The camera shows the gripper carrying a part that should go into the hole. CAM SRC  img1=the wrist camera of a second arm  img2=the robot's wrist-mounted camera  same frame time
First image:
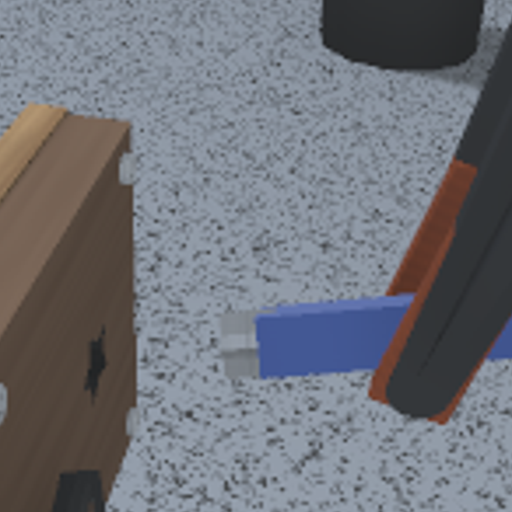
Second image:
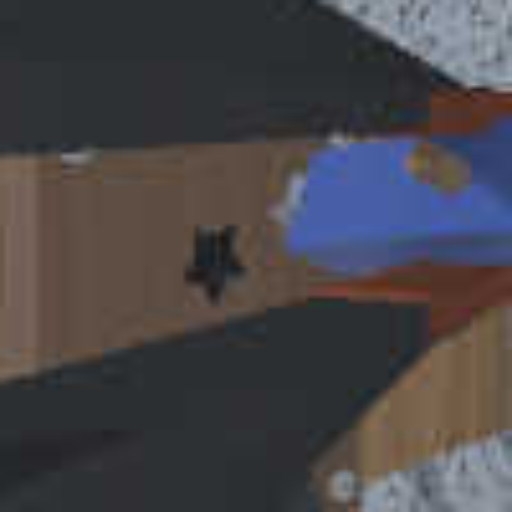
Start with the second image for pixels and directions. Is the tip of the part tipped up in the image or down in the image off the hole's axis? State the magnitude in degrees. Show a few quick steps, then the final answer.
Tip at (299, 215)
30 mm back along its center line: (440, 199)
If it were straight, that would be at (470, 227)
The difference has a component of 24.2 px up in the image
At about 7.96 px/mm, that's 24.2 / 7.96 = 3.0 mm
Its back end leans asin(3.0 / 30) = 6° that way, so its tip points down in the image
=> Down, 6°
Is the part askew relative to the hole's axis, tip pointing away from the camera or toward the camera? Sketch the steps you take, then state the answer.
Tip at (299, 215)
30 mm back along its center line: (440, 199)
If it were straight, that would be at (470, 227)
The difference has a component of 27.4 px toward the camera
At about 4.8 px/mm, that's 27.4 / 4.8 = 5.7 mm
Its back end leans asin(5.7 / 30) = 11° that way, so its tip points away from the camera
=> Away
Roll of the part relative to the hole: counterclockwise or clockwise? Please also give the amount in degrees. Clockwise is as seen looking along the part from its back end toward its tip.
Clockwise, 27°
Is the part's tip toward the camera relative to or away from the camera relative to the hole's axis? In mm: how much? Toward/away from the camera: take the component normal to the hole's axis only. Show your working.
The second image: tip at (299, 215), hole at (214, 262)
The first image: tip at (223, 344), hole at (96, 364)
Let g be the gap along the axis, d the offset away from the second image's camera, and s the offset downward in the second image
s ≈ -7.8 mm
In the second image it looks 10.7 mm out along the axis: 0.67 g + 0.74 d + 0.02 s = 10.7
In the first image it looks 19.4 mm out along the axis: 0.97 g + 0.12 d - 0.21 s = 19.4
Solving: g = 18.6 mm, d = -2.1 mm
=> Toward, 2.1 mm
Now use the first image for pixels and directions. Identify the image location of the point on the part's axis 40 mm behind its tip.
(476, 323)
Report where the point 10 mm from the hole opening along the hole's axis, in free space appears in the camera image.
(158, 373)
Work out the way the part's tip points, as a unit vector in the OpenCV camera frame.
[-0.99, 0.09, 0.08]
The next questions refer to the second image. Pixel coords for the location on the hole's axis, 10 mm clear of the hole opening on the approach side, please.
(261, 267)
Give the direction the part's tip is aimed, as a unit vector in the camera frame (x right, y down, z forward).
[-0.70, 0.13, 0.70]
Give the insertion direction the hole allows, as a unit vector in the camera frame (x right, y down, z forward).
[-0.82, 0.00, 0.57]
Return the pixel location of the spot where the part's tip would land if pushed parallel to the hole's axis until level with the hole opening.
(208, 209)
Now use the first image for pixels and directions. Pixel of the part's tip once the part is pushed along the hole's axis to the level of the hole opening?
(109, 329)
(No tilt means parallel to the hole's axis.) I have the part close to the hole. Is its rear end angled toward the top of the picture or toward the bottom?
Top
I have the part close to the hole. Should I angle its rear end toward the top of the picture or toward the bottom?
Bottom
